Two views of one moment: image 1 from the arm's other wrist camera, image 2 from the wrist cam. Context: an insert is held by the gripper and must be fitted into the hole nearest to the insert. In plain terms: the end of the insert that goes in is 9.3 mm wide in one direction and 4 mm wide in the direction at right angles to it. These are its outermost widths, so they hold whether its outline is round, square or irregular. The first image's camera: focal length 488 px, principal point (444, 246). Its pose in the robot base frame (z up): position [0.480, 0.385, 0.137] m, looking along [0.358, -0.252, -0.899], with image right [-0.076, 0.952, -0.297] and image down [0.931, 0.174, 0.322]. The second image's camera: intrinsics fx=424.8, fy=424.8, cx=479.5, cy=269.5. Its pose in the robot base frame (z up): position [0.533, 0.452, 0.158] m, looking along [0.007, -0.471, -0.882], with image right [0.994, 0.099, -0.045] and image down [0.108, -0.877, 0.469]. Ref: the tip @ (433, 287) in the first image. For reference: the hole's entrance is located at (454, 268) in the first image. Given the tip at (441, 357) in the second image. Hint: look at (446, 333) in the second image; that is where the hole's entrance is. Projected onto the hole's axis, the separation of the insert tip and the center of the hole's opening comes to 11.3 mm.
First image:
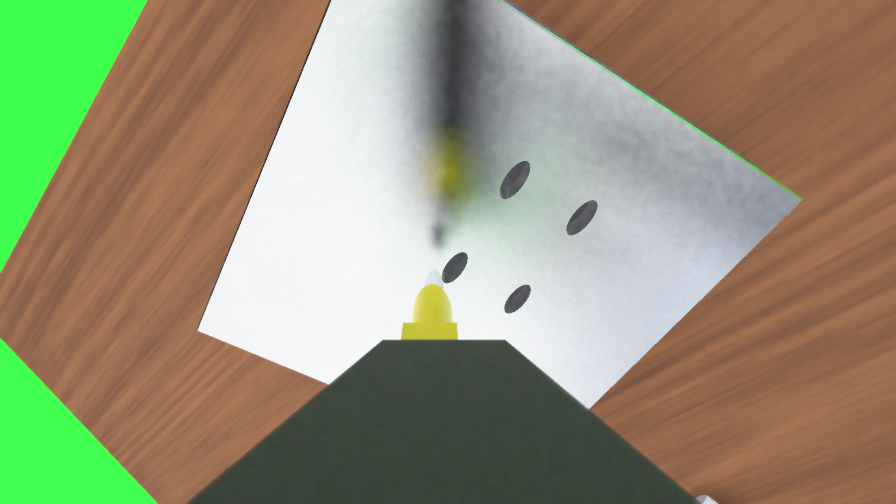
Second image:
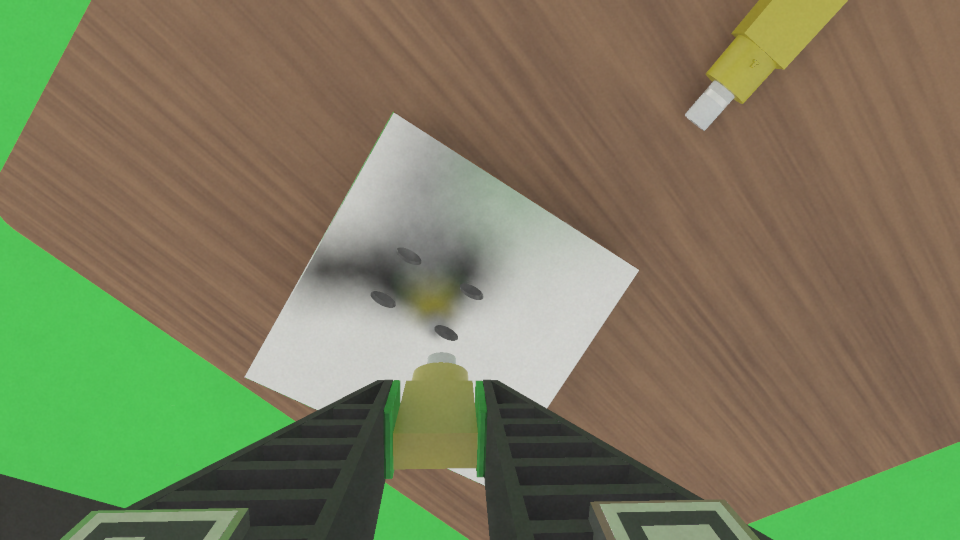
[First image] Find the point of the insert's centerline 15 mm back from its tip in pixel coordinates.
(432, 329)

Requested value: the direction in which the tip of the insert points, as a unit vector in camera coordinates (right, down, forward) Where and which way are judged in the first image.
[0.00, -0.43, 0.90]

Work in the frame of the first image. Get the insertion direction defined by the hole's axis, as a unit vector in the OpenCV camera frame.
[0.02, -0.49, 0.87]

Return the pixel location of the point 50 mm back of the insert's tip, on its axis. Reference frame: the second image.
(435, 447)

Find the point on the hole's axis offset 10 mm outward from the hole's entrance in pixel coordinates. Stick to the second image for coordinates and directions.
(447, 343)

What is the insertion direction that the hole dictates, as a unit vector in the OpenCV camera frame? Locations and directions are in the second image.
[-0.13, -0.21, 0.97]

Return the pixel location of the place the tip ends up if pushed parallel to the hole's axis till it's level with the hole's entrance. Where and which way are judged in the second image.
(440, 344)

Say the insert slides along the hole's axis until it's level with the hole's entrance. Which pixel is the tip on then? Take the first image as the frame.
(435, 260)

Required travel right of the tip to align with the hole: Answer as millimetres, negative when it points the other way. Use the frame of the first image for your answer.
4.4

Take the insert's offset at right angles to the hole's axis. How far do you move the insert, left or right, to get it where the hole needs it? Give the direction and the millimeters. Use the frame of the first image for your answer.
4.4 mm right

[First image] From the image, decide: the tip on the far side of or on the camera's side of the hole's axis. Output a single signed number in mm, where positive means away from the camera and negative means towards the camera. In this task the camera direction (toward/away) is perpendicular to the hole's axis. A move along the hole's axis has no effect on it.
-1.8

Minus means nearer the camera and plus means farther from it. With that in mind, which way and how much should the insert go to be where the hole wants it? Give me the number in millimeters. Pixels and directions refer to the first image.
+1.8 mm

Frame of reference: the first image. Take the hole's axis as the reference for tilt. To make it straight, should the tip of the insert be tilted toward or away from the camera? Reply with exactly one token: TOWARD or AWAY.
TOWARD

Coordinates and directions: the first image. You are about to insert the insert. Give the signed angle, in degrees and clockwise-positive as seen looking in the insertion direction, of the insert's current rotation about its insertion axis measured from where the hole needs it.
-30°

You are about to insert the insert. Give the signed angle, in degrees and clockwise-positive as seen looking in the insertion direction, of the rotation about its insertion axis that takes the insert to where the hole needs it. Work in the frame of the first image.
+30°
